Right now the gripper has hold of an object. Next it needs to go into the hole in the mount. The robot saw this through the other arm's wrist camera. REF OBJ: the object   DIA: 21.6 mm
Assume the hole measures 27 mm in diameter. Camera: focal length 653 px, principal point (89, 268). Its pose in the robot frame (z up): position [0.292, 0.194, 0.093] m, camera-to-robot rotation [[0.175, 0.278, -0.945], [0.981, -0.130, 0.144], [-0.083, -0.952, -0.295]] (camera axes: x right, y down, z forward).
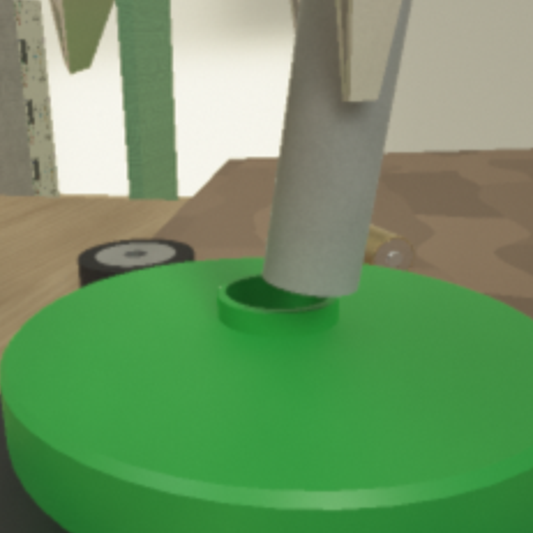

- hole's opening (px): (276, 290)
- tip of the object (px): (309, 279)
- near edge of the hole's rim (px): (275, 309)
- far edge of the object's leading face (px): (308, 266)
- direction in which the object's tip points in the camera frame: [-0.05, 0.95, 0.32]
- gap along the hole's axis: 9.0 mm
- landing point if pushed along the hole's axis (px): (308, 315)
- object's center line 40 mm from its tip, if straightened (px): (312, 105)

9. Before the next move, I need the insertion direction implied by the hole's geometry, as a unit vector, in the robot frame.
[0.00, 0.00, -1.00]

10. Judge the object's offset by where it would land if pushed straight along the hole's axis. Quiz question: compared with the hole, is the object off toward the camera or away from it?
Toward it

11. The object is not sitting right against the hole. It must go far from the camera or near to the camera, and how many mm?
Far from the camera, by 17.0 mm.

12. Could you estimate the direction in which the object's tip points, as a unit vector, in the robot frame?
[-0.05, -0.12, -0.99]

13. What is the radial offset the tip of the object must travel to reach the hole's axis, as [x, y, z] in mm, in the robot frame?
[-18.7, 0.8, 0.0]
